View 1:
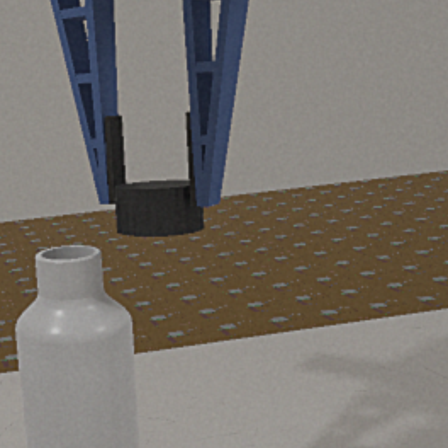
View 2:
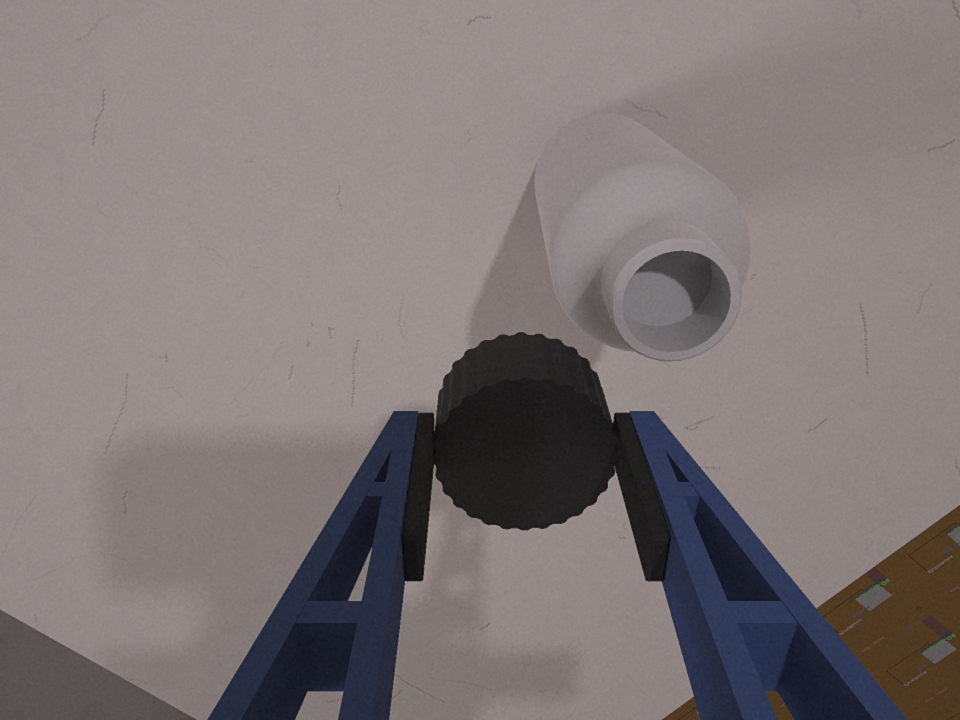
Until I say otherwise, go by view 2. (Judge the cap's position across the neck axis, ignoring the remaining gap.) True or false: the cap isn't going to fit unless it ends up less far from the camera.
True
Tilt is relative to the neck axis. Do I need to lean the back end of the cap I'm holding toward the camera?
Yes.
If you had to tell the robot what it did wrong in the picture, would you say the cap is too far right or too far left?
I'd say it's too far left.
